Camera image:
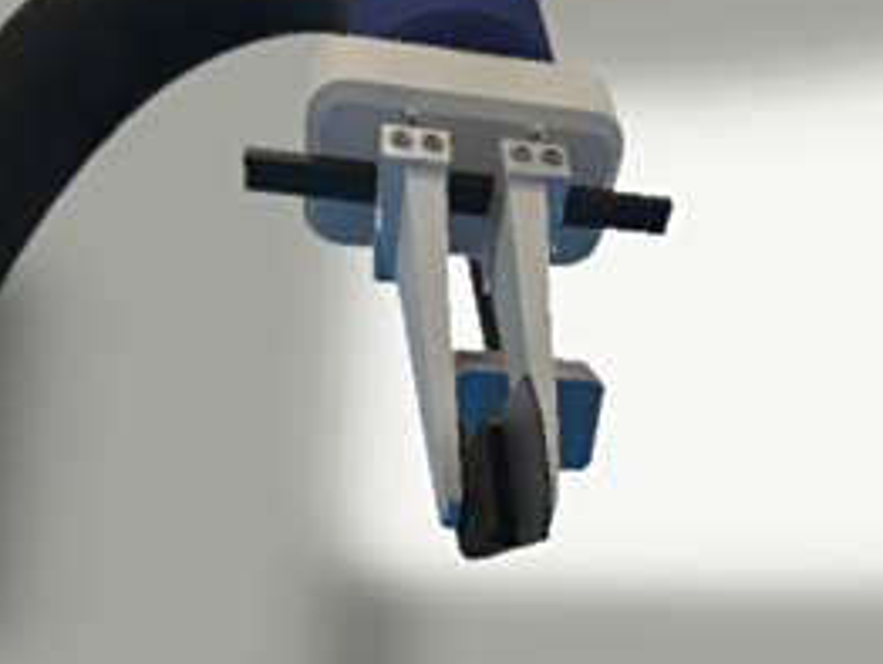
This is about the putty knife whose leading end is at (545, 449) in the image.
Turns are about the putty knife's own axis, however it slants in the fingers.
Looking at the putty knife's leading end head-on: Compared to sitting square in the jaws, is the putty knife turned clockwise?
No
